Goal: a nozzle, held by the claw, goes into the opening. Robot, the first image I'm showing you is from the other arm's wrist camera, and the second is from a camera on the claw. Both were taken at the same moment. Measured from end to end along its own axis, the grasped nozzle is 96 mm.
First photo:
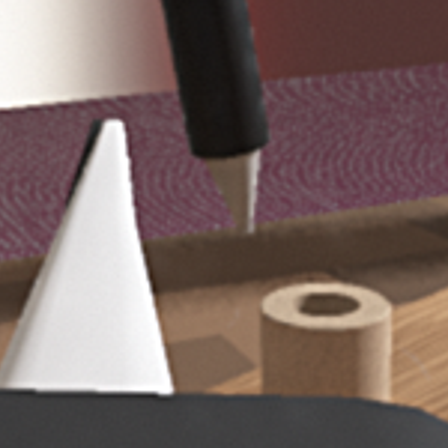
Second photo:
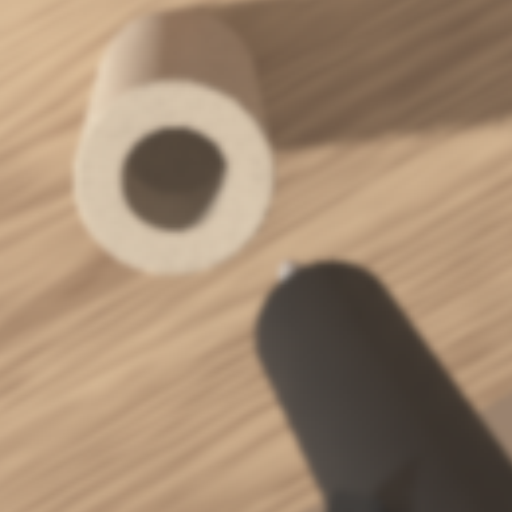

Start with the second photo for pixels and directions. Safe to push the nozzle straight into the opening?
Not yet. Tilt the nozzle's back end 8 degrees to the left and 3 degrees toward the viewer, pivoting on its tip. Shift the nozzle 13 mm to the left and 9 mm toward the viewer. Then guide it straight in.
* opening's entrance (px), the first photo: x=324, y=304
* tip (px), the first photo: x=245, y=232
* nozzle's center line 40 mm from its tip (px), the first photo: x=210, y=37
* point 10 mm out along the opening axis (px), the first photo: x=324, y=256
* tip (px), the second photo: x=290, y=268
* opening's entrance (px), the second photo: x=175, y=179
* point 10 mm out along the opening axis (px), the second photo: x=174, y=202
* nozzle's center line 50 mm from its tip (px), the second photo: x=409, y=471
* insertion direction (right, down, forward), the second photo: [-0.08, -0.14, 0.99]
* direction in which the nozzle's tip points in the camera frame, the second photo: [-0.23, -0.18, 0.96]
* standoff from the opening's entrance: 14 mm
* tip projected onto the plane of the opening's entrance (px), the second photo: x=283, y=232
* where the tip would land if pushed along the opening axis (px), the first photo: x=247, y=299
